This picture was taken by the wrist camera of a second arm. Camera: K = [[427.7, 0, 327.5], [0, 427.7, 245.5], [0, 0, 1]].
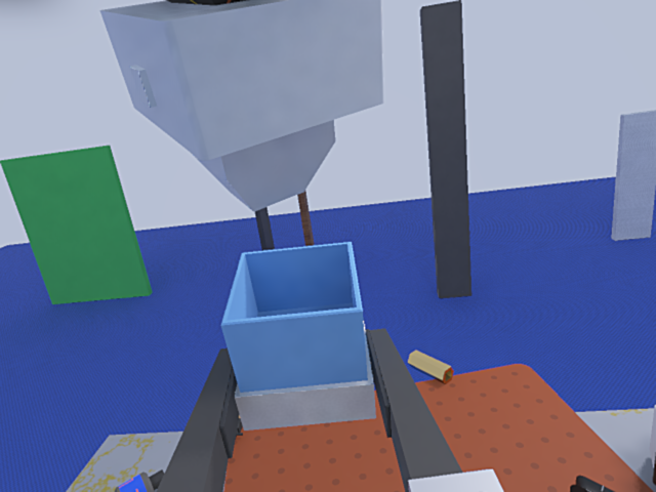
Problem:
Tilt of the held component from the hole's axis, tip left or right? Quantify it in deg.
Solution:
1° right
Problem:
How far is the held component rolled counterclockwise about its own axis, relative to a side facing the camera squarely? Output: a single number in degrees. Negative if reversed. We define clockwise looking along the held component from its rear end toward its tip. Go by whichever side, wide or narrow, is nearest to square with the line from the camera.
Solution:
+23
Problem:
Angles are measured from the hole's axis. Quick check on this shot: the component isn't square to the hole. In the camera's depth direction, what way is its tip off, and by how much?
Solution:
Away from the camera, 5°
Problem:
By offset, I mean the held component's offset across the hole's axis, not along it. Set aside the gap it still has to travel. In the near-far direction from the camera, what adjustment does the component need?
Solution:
Move it nearer the camera.
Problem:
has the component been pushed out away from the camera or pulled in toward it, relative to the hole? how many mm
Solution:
pushed out away from the camera, 7.6 mm
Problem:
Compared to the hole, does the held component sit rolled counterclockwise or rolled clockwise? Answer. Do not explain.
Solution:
counterclockwise
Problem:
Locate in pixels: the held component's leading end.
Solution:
(266, 191)
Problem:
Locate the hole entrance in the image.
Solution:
(294, 277)
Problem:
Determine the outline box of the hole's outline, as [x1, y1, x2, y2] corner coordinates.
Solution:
[226, 243, 356, 320]
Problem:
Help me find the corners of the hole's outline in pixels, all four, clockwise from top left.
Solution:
(244, 254), (347, 243), (356, 307), (226, 320)
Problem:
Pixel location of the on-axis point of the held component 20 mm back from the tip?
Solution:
(251, 120)
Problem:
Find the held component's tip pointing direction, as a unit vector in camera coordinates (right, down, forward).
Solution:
[0.10, 0.82, 0.57]
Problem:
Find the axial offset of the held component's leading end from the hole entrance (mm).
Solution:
24.5
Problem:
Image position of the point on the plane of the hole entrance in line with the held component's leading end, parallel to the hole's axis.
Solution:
(279, 266)
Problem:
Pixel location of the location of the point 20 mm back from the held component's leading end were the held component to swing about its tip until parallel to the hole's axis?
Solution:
(252, 118)
